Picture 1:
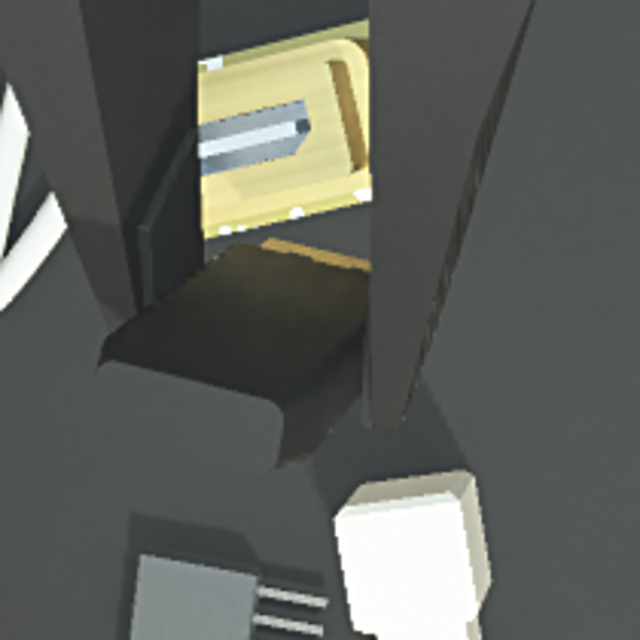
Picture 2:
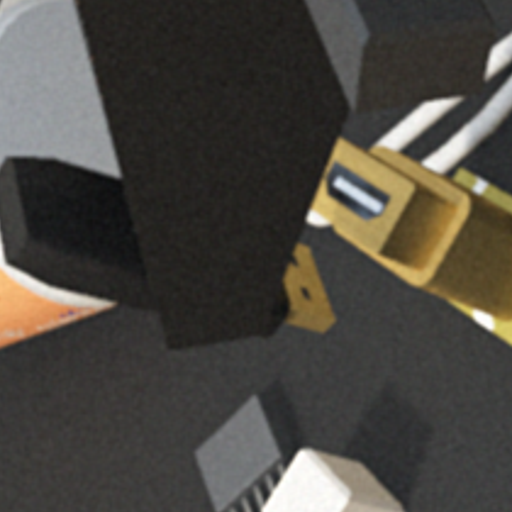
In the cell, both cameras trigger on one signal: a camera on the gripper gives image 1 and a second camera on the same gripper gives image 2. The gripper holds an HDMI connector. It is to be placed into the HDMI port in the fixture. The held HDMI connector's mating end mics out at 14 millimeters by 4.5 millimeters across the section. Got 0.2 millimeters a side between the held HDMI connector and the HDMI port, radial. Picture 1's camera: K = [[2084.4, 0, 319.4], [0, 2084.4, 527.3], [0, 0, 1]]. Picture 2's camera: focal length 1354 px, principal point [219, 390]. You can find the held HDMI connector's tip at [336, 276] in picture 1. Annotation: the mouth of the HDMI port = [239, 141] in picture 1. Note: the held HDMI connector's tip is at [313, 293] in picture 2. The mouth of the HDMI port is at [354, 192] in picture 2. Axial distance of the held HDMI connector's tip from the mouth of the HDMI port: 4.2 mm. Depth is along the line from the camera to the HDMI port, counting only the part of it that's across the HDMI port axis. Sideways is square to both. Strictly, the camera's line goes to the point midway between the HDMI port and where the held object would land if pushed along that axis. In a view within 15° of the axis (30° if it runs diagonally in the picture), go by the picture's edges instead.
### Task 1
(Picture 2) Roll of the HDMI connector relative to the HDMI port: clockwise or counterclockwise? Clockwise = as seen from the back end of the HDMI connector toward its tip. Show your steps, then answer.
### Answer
Across its tip, its midline runs from [304, 303] to [322, 283]
Matched to the HDMI port, that would run from [307, 307] to [320, 279]
So it's rolled about 25° clockwise
Answer: Clockwise
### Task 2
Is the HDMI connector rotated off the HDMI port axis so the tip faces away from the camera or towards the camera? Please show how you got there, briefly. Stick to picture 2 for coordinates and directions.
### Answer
Tip at [313, 293]
30 mm back along its center line: [137, 245]
If it were straight, that would be at [154, 233]
The difference has a component of 12.3 px away from the camera
At about 4.56 px/mm, that's 12.3 / 4.56 = 2.7 mm
Its back end leans asin(2.7 / 30) = 5° that way, so its tip points towards the camera
Answer: Towards
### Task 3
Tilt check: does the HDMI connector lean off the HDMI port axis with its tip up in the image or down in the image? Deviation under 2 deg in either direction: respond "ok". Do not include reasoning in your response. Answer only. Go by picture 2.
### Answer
Up
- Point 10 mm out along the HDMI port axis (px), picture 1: [215, 146]
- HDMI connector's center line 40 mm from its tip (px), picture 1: [219, 386]
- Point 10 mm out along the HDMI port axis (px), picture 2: [307, 171]
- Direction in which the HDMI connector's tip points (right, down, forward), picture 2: [0.80, 0.17, 0.57]
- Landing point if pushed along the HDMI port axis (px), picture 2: [333, 300]
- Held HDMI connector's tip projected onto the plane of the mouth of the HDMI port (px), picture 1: [344, 271]
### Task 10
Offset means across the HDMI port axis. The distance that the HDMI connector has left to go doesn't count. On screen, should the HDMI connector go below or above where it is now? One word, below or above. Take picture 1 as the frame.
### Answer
above
